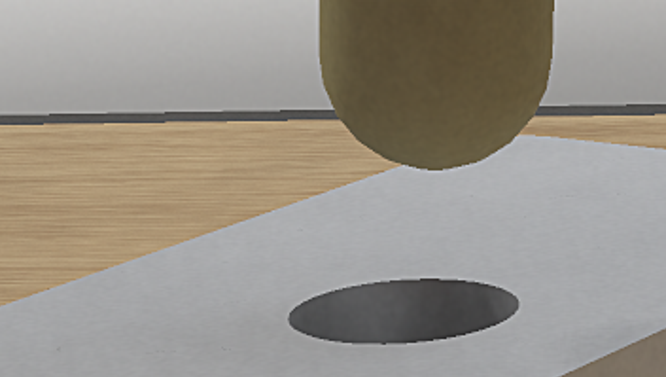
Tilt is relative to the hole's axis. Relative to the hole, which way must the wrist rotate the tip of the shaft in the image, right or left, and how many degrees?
Right, 4 degrees
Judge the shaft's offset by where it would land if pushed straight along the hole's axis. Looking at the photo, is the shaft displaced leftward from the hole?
No
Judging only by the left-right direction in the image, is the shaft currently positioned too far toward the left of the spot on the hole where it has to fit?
No
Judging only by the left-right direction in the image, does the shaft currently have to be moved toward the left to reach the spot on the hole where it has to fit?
Yes
